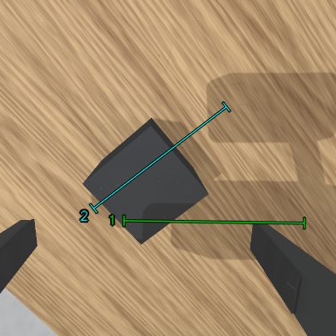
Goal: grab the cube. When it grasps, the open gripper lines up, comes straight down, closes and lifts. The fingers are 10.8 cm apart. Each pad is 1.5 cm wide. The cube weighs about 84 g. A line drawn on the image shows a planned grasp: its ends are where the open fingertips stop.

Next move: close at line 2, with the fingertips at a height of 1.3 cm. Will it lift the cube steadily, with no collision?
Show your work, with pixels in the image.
Open fingertips: (93, 208) and (226, 106)
Way in: clear.
The fingers overlap it by 3.2 cm from their tips.
Width at the pads: 4.5 cm
Once gripped, the pads press on it head-on.
Weight: about 84 g
Center of mass: (146, 174), 0.1 cm horizontally from the middle of where it's gripped
The pads can hold that.
Answer: Yes
